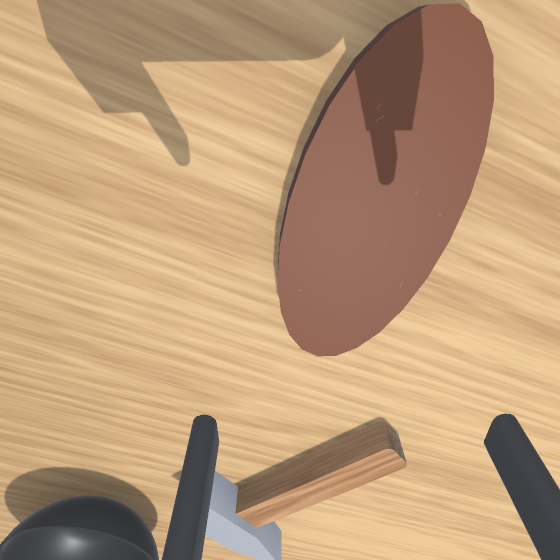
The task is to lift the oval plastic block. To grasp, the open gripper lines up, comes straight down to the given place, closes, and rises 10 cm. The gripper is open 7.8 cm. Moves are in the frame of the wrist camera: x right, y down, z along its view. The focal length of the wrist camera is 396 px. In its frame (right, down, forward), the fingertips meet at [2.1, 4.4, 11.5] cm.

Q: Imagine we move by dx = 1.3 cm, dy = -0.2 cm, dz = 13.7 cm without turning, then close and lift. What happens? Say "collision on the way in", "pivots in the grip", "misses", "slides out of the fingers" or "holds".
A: slides out of the fingers
